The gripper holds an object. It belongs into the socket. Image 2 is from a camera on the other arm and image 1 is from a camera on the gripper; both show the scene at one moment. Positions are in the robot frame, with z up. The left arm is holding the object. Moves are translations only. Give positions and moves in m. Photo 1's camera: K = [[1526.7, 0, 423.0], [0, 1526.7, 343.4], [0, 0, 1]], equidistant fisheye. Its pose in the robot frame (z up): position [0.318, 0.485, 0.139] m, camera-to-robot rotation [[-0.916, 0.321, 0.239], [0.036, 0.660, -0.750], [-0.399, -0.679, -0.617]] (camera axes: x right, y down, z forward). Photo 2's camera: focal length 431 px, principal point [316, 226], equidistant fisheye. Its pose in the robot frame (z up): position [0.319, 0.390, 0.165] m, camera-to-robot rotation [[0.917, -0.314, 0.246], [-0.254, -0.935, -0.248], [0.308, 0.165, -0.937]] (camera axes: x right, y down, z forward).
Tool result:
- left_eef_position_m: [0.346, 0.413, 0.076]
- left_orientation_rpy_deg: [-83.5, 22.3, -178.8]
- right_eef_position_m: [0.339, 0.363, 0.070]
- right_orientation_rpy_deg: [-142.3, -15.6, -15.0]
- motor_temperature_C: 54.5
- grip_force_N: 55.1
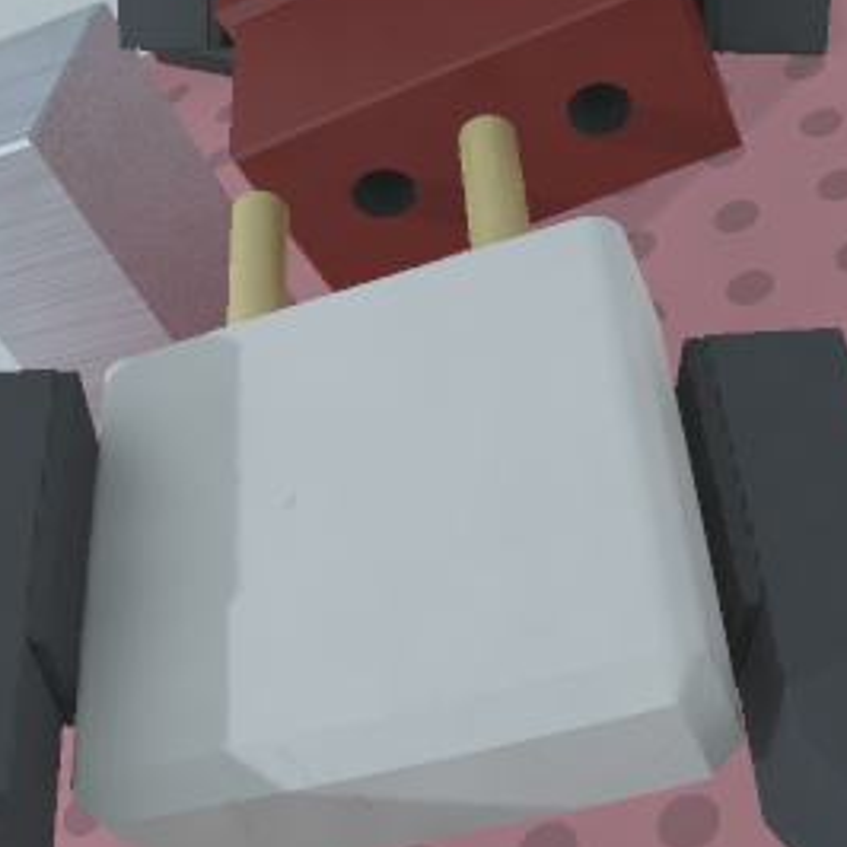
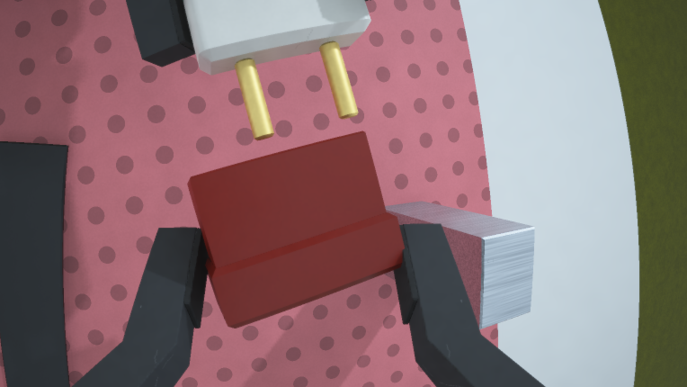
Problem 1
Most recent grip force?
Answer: 55.1 N
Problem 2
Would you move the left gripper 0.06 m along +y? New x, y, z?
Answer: [0.346, 0.473, 0.076]
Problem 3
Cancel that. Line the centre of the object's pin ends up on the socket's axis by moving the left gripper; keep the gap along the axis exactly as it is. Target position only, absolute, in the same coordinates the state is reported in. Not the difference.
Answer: [0.338, 0.413, 0.071]
